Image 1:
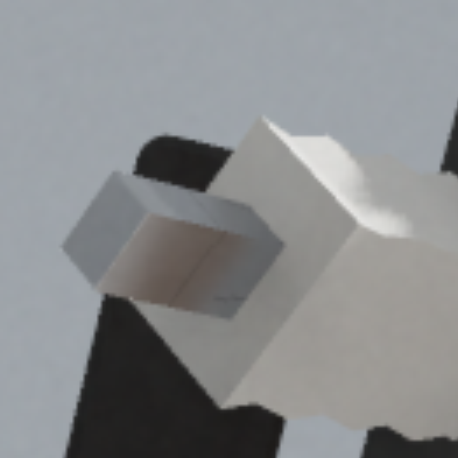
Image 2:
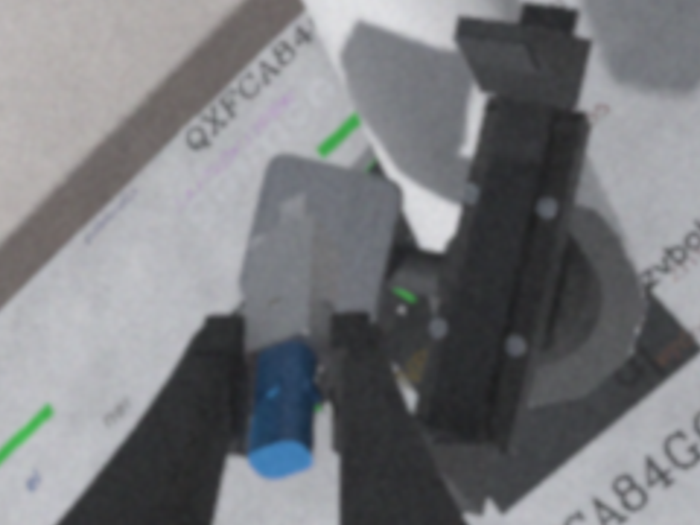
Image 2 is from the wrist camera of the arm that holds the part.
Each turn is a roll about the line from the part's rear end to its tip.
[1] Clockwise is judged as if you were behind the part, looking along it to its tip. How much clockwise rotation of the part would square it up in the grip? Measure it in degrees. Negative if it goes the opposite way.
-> 28
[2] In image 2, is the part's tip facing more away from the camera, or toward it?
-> away
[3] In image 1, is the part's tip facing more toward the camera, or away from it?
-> toward
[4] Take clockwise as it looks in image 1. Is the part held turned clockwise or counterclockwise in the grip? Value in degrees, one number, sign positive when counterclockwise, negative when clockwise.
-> -28
